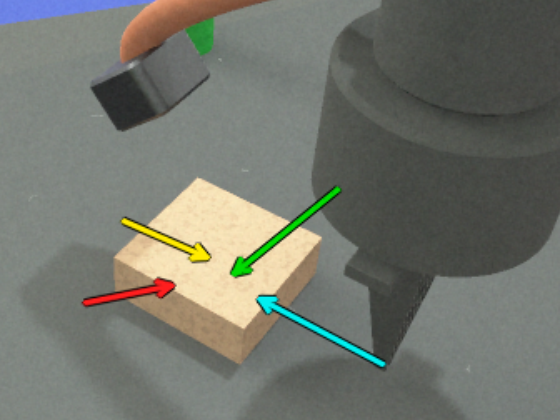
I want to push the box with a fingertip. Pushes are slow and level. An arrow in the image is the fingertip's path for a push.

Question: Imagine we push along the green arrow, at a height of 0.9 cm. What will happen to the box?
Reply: It slides, and turns clockwise by about 10° (seen from above).
